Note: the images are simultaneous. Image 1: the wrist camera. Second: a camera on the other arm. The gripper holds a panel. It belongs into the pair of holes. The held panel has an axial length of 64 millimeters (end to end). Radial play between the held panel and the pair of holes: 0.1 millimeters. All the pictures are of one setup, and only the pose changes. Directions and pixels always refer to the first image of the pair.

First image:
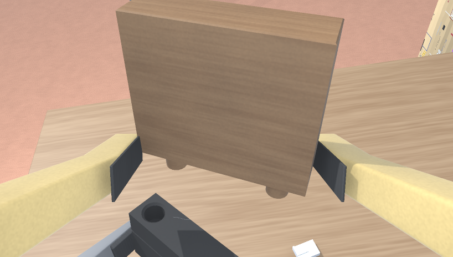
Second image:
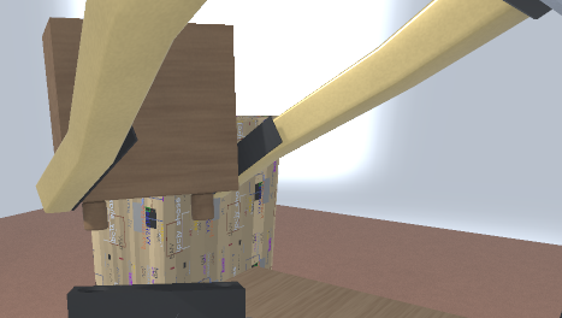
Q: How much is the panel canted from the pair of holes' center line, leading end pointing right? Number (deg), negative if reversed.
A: 2

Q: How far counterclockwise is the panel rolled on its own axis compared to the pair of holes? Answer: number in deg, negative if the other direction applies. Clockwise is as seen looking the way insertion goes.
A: 20

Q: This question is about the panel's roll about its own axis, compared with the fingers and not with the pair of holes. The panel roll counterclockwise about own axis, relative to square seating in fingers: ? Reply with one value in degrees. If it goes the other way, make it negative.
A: -21

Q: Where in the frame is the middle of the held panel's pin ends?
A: (224, 176)

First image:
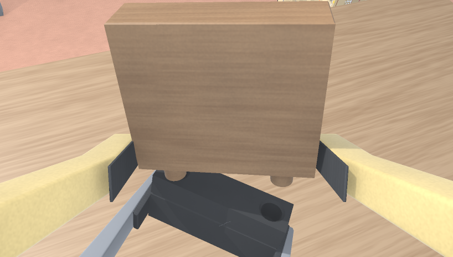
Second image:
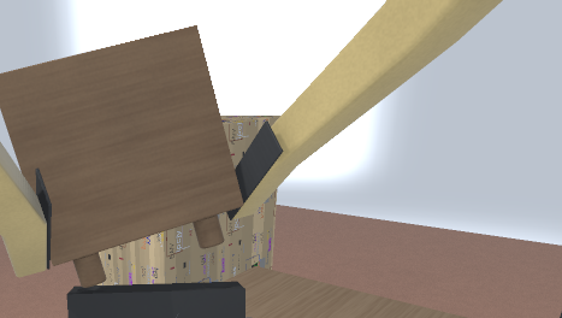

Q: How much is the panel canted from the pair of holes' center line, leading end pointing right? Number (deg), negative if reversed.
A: 15

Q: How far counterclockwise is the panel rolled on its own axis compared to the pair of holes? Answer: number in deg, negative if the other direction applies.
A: 13

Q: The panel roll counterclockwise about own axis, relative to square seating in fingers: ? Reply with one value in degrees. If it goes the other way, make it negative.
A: -7

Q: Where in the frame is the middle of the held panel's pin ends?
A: (227, 177)

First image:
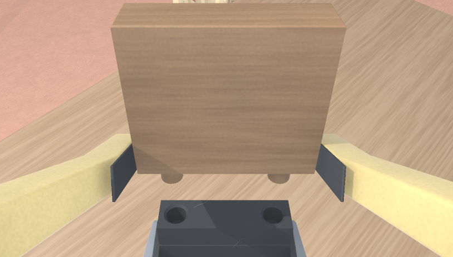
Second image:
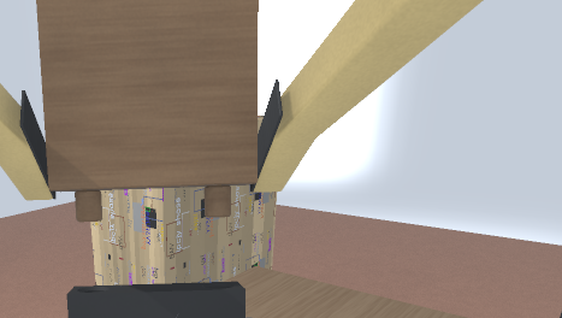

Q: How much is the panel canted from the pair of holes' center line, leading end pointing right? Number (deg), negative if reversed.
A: 0

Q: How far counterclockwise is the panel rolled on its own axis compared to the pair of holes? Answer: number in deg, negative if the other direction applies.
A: 0

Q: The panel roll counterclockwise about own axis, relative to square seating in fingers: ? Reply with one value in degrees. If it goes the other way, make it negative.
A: 0

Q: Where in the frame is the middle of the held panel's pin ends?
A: (225, 176)

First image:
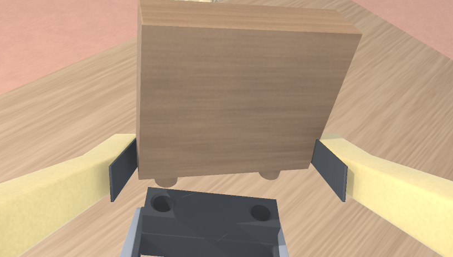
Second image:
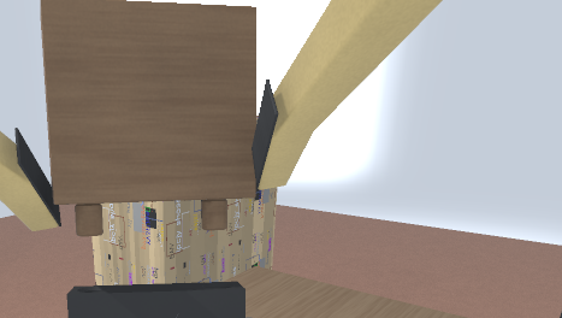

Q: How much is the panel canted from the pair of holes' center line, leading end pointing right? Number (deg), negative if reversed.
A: 0

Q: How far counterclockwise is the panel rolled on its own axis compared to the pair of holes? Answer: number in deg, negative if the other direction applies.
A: 13

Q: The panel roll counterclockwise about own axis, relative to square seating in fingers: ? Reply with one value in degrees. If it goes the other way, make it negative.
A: 13

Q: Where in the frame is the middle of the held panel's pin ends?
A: (219, 176)

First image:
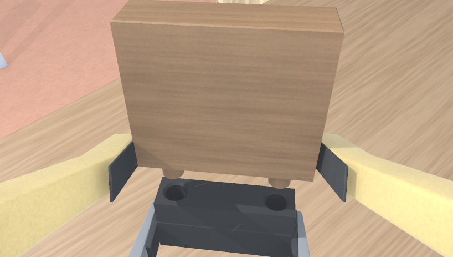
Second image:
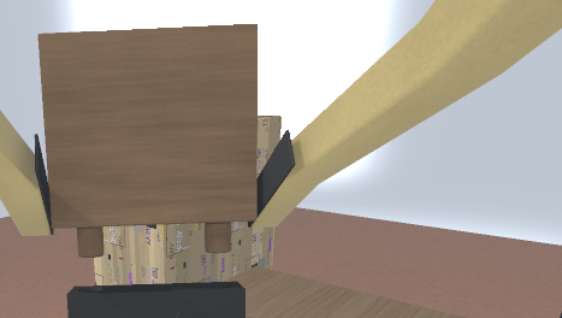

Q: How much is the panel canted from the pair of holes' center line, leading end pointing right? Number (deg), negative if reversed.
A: 0

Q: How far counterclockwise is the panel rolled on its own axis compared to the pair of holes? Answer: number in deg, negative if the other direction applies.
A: 0

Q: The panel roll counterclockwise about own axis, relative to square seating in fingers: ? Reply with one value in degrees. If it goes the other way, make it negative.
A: -7

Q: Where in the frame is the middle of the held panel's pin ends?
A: (225, 176)
